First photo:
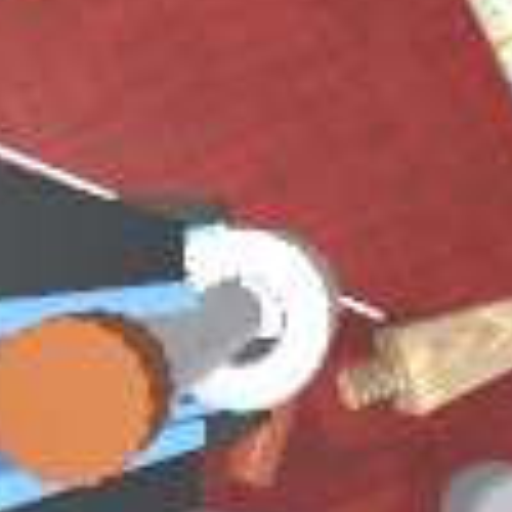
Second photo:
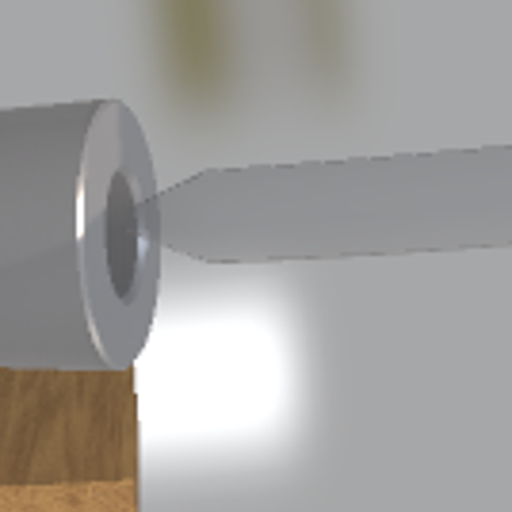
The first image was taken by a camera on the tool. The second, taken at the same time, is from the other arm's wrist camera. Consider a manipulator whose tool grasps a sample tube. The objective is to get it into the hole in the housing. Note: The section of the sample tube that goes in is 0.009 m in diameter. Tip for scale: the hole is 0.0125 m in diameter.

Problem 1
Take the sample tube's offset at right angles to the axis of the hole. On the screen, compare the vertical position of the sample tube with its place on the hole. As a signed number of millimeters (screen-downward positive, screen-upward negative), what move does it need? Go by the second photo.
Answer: +1 mm

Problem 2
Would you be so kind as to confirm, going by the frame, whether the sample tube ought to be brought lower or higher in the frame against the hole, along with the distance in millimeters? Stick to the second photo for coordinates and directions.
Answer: Lower, 1 mm

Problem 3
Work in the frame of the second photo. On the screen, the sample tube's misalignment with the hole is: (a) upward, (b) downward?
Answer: (a) upward
